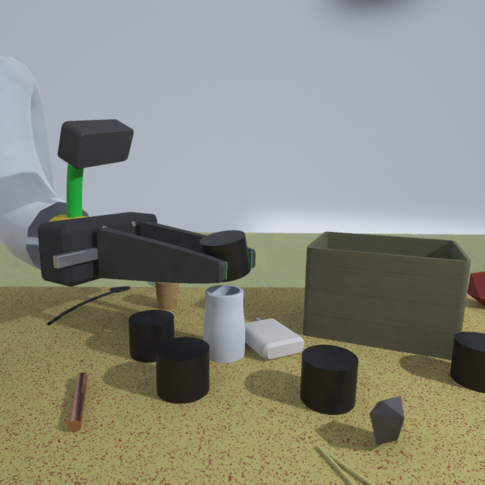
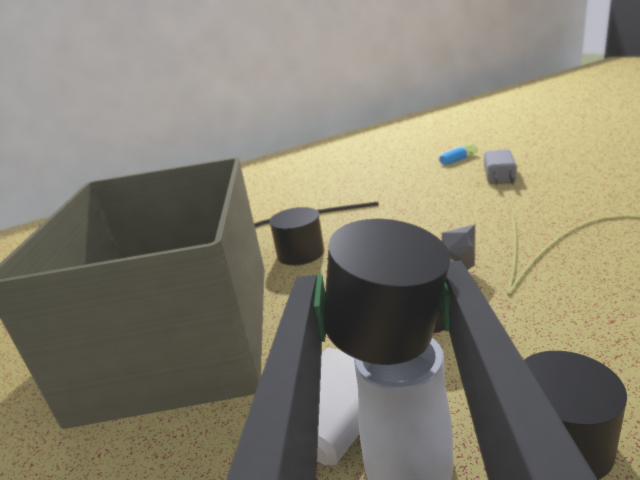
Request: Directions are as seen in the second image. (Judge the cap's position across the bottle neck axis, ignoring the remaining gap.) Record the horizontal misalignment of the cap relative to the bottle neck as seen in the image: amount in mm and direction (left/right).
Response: 5.6 mm left

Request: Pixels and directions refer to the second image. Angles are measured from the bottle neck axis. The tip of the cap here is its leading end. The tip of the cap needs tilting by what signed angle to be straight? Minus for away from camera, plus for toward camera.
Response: +5°

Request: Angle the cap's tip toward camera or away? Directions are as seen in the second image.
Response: toward

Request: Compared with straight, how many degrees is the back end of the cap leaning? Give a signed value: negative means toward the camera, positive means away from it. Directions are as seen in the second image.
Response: -5°

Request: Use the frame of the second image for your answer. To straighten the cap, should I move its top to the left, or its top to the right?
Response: Top to the left

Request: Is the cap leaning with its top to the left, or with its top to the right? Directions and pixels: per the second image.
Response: Top to the right
